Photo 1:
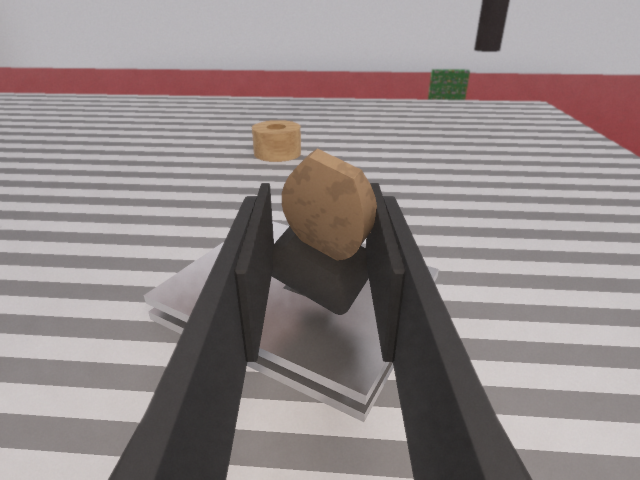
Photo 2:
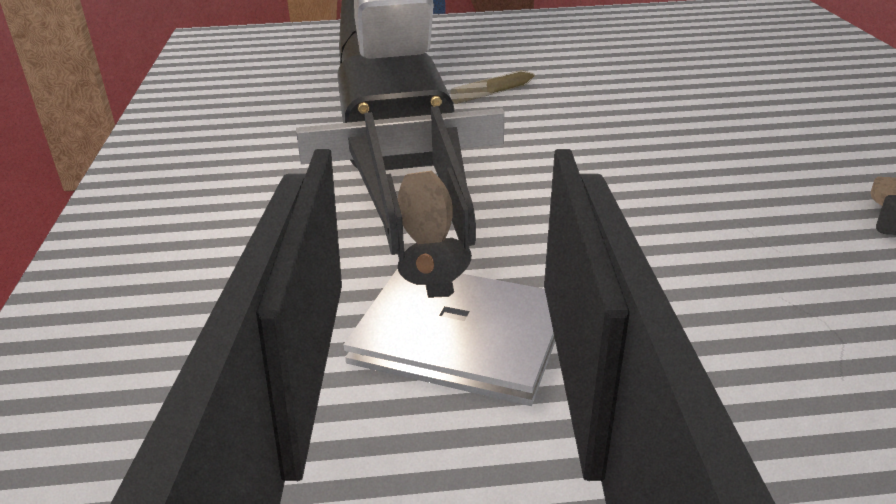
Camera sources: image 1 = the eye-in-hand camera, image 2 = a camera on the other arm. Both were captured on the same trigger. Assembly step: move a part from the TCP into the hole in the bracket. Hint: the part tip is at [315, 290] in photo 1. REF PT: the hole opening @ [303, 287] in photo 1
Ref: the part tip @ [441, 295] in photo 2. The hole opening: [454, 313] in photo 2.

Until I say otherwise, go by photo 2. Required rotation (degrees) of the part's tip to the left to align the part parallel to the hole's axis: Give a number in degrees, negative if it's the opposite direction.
8
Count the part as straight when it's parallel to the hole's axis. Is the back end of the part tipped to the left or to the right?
left
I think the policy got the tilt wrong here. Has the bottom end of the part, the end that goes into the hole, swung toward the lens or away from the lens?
toward
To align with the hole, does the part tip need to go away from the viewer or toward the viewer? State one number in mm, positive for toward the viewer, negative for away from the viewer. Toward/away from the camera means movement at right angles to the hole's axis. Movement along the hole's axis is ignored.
6.1
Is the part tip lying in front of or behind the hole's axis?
Behind
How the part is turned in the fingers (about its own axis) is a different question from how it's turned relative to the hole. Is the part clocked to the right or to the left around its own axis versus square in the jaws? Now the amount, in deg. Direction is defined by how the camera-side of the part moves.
Left, 31°
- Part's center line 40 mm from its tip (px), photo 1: [330, 193]
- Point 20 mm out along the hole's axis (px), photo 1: [301, 229]
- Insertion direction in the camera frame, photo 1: [0.00, 0.86, 0.51]
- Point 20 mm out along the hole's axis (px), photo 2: [453, 270]
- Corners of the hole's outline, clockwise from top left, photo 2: [444, 306], [469, 311], [464, 321], [438, 315]
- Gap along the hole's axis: 4.3 mm
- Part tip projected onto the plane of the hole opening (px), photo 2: [441, 304]
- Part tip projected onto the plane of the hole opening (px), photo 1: [315, 302]
